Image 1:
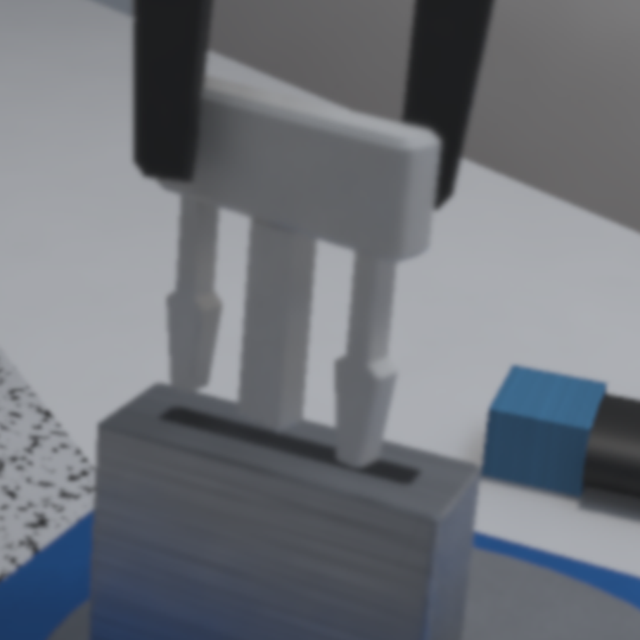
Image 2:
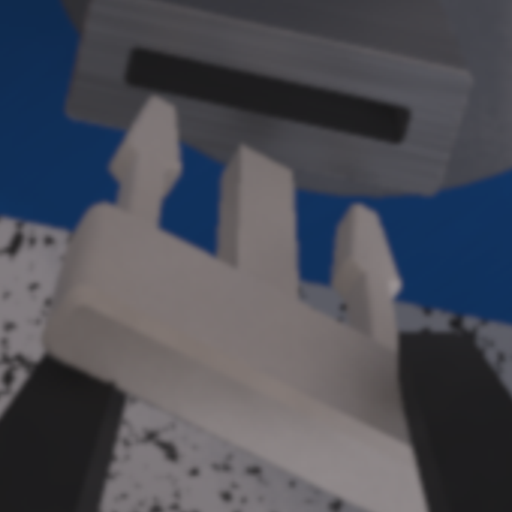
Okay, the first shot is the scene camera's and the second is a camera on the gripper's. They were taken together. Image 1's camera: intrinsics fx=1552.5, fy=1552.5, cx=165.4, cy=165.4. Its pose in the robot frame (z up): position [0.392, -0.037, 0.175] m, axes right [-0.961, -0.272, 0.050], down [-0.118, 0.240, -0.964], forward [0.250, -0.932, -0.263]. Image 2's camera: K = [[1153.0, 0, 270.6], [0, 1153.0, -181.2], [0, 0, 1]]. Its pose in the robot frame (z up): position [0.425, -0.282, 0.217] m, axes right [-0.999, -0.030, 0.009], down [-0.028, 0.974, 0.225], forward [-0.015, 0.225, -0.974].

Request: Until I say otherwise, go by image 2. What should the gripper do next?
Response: Roll the grasped clip 17° counterclockwise, as seen from its tail end. Move the grasped clip 1.4 mm right and 6.5 mm towards the camera. Then slide it straight in.

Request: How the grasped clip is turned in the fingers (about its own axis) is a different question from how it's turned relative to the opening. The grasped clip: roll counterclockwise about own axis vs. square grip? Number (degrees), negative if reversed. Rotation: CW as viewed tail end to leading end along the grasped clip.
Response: -30
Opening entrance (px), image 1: [285, 443]
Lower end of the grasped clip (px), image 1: [269, 419]
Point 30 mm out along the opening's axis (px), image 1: [303, 219]
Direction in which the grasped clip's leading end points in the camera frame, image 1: [-0.05, 0.96, 0.26]
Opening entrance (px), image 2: [268, 96]
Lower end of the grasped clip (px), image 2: [257, 170]
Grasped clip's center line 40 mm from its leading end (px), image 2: [255, 422]
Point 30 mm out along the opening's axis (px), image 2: [270, 241]
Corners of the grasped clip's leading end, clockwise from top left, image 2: [151, 94], [379, 215], [359, 244], [132, 124]
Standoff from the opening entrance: 5.9 mm
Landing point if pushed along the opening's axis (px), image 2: [257, 145]
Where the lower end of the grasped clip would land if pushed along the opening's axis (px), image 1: [266, 463]
